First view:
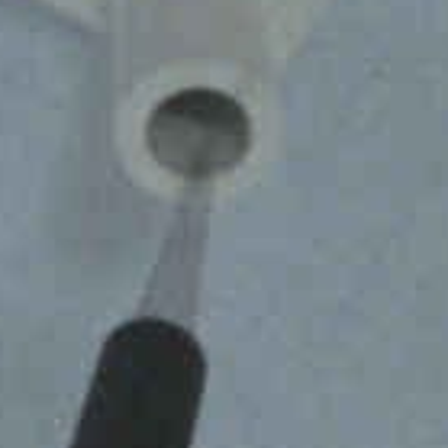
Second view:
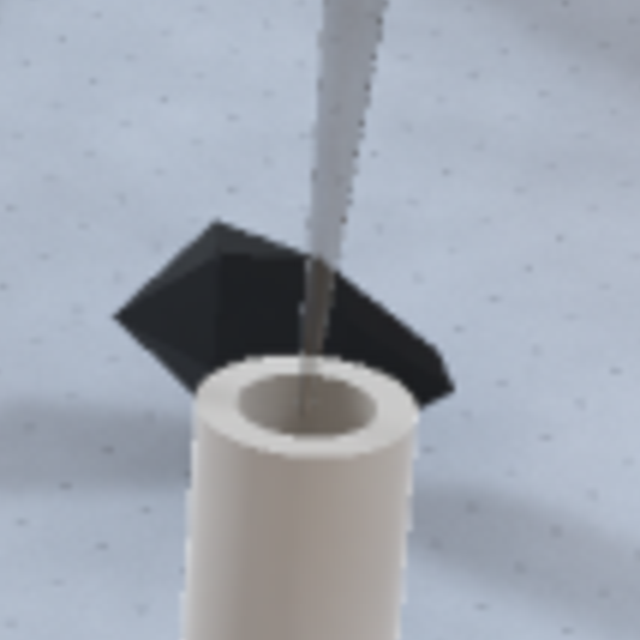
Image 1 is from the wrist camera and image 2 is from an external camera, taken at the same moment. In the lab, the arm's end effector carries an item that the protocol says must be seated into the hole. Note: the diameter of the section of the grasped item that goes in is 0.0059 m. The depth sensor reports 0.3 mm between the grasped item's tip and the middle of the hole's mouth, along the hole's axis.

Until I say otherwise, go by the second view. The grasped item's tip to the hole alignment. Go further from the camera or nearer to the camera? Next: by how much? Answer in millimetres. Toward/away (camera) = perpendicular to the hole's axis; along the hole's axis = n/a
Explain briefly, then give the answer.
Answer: The second view: tip at (303, 411), hole at (306, 405)
The first view: tip at (213, 138), hole at (198, 134)
Let g be the gap along the axis, d the offset away from the second view's camera, and s the offset to the right in the second view
s ≈ -0.2 mm
In the second view it looks -0.5 mm out along the axis: 0.9 g + 0.44 d = -0.5
In the first view it looks 1.6 mm across the axis (right is positive): -0.98 d + 0.18 s = 1.6
Solving: g = 0.3 mm, d = -1.7 mm
Answer: 1.7 mm further
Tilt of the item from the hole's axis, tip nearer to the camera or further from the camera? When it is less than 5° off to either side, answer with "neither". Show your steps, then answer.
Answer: If it were straight, the item would be seen about 64° from end-on
It's seen about 73° from end-on
Its back end leans 73 - 64 = 9° further from the camera, so its tip points nearer to the camera
Answer: nearer
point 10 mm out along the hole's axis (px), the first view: (202, 182)
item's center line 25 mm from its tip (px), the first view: (183, 253)
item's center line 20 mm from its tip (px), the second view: (332, 177)
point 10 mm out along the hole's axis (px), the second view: (314, 296)
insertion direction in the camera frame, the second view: [-0.06, 0.87, 0.49]
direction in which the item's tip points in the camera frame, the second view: [-0.12, 0.94, 0.33]
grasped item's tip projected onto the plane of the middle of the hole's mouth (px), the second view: (303, 414)
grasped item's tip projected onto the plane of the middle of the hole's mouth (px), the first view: (213, 137)
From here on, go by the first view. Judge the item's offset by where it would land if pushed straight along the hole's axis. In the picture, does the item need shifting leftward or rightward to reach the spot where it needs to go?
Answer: It needs shifting leftward.
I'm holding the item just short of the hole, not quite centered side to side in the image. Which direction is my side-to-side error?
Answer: Rightward.
